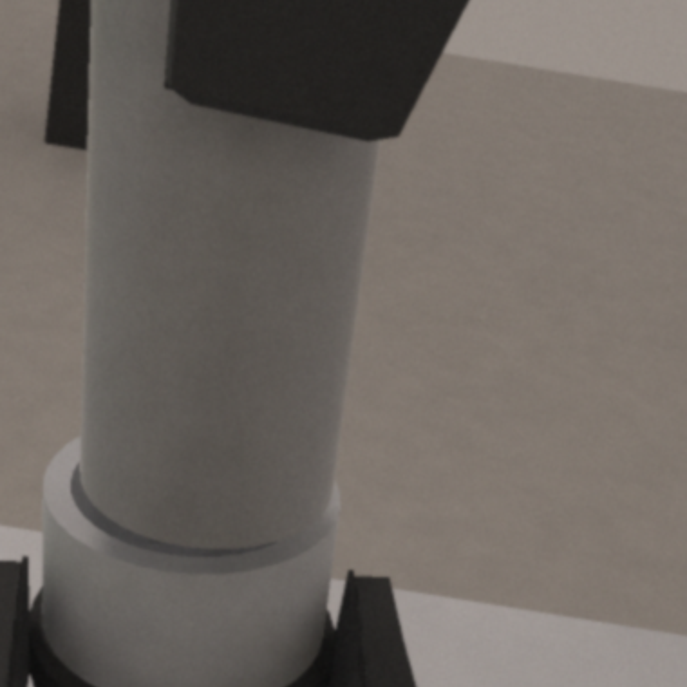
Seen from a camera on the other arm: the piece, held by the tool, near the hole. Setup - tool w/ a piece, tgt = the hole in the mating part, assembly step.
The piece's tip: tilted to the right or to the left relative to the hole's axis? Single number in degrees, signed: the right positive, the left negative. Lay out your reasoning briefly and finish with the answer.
Tip at (206, 474)
30 mm back along its center line: (229, 190)
If it were straight, that would be at (228, 188)
The difference has a component of 0.9 px to the right
At about 11.25 px/mm, that's 0.9 / 11.25 = 0.1 mm
Its tail end leans asin(0.1 / 30) = 0° that way
Answer: 0

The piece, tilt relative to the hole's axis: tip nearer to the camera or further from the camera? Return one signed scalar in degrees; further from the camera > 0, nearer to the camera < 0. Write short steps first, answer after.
Tip at (206, 474)
30 mm back along its center line: (229, 190)
If it were straight, that would be at (228, 188)
The difference has a component of 1.9 px nearer to the camera
At about 3.85 px/mm, that's 1.9 / 3.85 = 0.5 mm
Its tail end leans asin(0.5 / 30) = 1° that way, so its tip points further from the camera
Answer: 1

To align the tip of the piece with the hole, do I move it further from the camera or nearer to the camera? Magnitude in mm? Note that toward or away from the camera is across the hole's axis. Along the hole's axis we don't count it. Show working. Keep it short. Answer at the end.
Tip at (206, 474), hole at (191, 486)
Gap along the axis ≈ 5.8 mm
Pushed straight in, it lands at (202, 523)
Its miss has a component of 35.5 px nearer to the camera
Scale that way ≈ 5.21 px/mm
Offset = 35.5 / 5.21 = 6.8 mm
Answer: 6.8 mm further

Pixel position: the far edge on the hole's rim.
(196, 427)

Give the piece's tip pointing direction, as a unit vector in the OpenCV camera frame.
[-0.05, 0.86, 0.51]
